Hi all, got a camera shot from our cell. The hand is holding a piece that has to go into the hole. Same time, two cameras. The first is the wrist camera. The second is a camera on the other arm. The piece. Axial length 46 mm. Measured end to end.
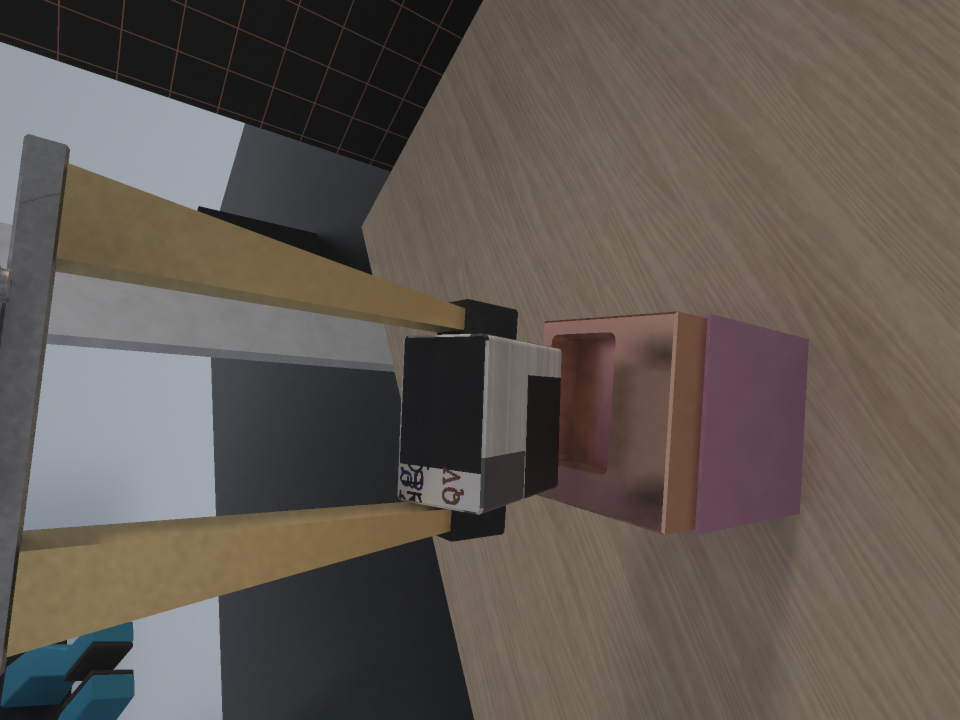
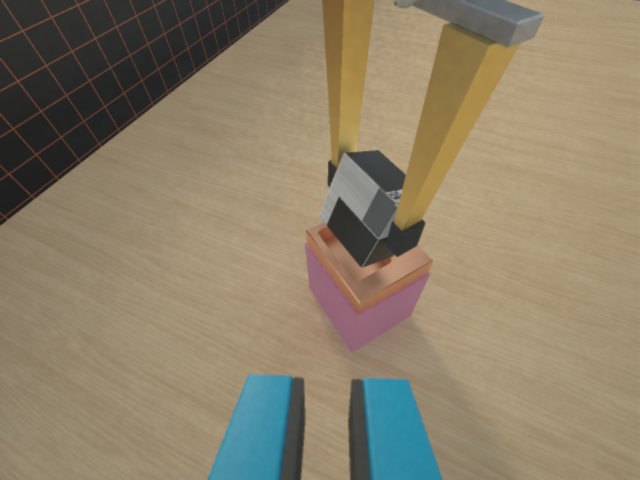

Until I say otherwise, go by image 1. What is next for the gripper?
Swing the piece's rear end 21 degrees away from the camera, pivoting on its leading end. Shift the piece 5.9 mm up in the image and 4.8 mm toward the camera. Then push it straight in.
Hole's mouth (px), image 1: (577, 400)
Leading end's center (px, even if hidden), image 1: (522, 415)
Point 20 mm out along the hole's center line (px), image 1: (535, 398)
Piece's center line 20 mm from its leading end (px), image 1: (490, 417)
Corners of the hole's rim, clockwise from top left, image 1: (552, 334), (616, 331), (606, 476), (543, 461)
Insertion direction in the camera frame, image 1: [0.79, 0.08, 0.61]
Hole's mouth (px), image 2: (353, 246)
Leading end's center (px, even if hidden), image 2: (355, 236)
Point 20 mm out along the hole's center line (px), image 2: (355, 227)
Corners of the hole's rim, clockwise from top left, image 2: (316, 231), (352, 214), (393, 261), (355, 282)
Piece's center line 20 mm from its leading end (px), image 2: (368, 211)
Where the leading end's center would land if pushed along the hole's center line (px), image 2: (353, 255)
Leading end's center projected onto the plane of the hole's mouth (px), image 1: (567, 417)
